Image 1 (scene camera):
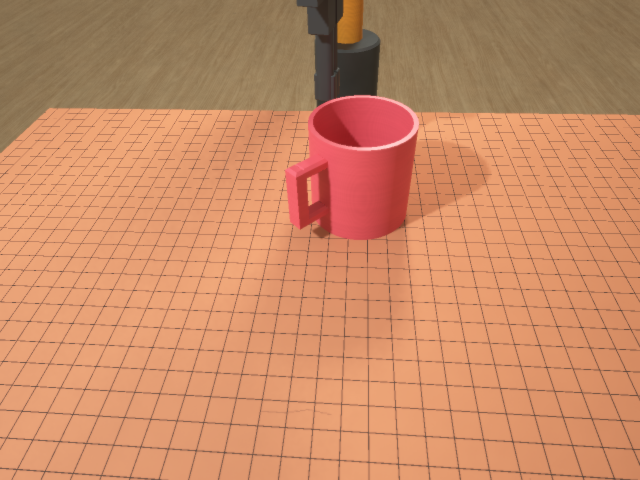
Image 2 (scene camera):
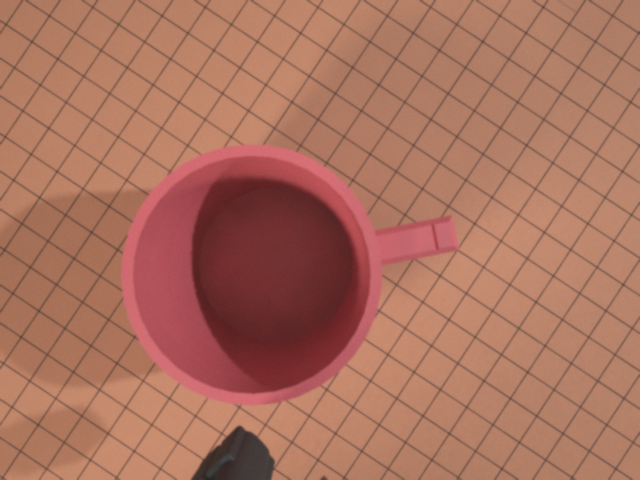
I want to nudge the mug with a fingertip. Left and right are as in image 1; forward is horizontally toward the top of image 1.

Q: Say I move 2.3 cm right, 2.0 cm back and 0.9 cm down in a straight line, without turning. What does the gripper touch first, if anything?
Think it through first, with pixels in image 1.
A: Path of the gripper's tip: (327, 96) to (356, 118)
Height above the table: 7.3 cm to 6.4 cm
After 1.2 cm, a finger hits the mug at (344, 97).
Answer: The mug
